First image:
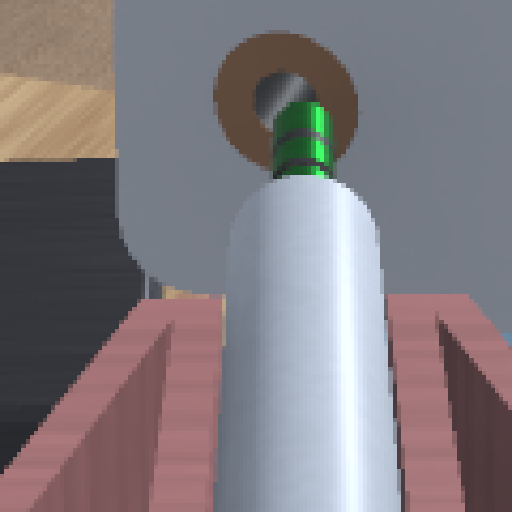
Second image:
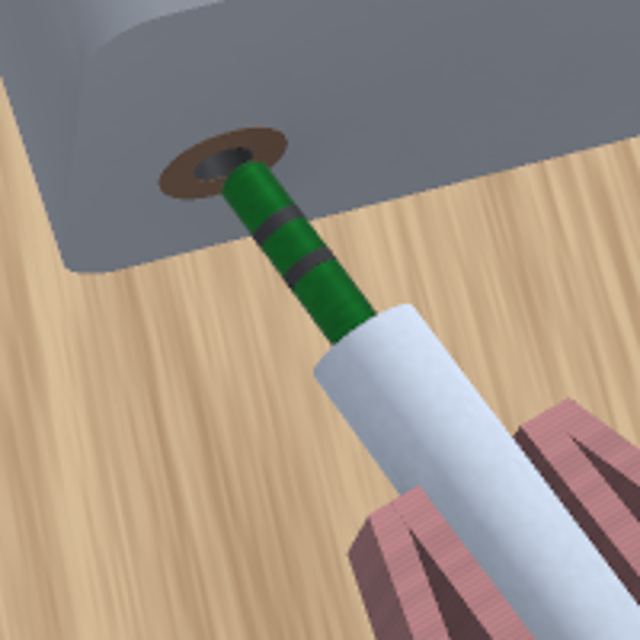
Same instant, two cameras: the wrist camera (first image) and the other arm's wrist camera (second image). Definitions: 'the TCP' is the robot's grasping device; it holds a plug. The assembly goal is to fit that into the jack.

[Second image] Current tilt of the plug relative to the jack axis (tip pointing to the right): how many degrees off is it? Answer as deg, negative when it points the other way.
-15

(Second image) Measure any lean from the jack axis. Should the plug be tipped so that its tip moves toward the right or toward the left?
Its tip should move toward the right.

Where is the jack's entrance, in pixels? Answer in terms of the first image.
[286, 103]

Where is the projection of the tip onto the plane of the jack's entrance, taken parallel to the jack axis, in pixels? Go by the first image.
[304, 122]

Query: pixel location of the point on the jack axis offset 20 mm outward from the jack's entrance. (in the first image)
[176, 275]

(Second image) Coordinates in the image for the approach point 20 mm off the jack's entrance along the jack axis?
[326, 441]

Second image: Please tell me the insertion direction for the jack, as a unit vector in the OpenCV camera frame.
[-0.26, -0.90, 0.36]

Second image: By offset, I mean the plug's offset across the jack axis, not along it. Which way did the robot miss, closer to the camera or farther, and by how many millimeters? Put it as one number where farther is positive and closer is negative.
+1.3 mm

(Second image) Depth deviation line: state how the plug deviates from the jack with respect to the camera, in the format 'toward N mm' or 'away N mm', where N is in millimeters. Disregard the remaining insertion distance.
away 1.3 mm

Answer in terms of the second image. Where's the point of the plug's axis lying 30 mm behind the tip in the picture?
[516, 548]

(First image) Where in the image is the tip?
[302, 126]

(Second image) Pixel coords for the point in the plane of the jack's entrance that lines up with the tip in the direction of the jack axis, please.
[237, 167]

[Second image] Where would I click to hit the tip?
[239, 173]

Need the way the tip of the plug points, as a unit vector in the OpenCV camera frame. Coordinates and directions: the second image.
[-0.50, -0.80, 0.33]

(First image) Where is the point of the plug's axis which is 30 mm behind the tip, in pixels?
[306, 427]

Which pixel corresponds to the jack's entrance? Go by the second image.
[222, 163]
